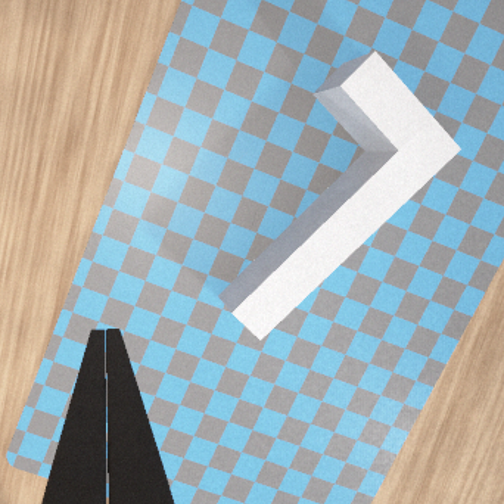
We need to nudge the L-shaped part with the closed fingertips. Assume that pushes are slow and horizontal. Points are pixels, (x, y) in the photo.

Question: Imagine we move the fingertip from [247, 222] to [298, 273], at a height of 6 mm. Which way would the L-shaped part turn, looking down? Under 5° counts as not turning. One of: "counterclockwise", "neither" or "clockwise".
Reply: counterclockwise
